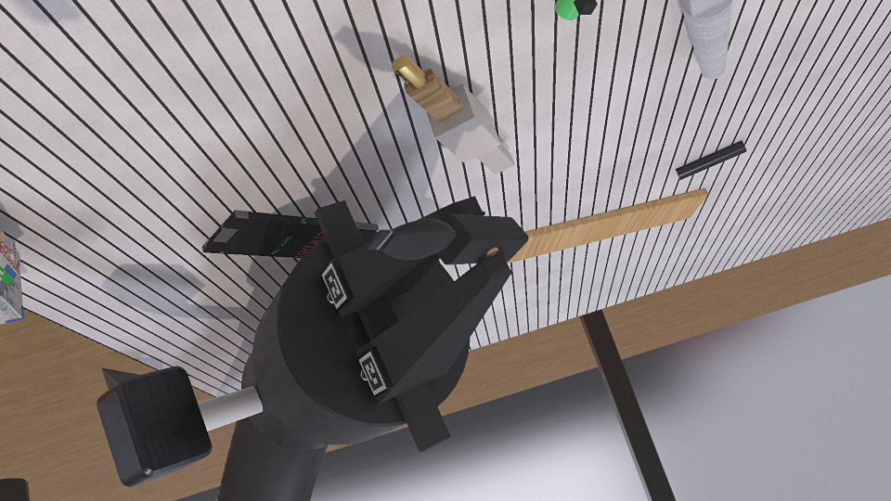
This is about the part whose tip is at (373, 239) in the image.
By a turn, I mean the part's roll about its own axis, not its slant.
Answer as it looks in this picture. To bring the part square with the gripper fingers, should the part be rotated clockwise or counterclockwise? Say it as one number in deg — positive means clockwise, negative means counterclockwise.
17
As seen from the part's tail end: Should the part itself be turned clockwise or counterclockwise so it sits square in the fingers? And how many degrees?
Counterclockwise, 17°
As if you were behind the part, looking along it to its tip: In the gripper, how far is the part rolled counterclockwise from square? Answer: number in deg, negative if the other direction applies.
-17
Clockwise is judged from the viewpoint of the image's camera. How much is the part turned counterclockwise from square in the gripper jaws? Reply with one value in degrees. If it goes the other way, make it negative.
17
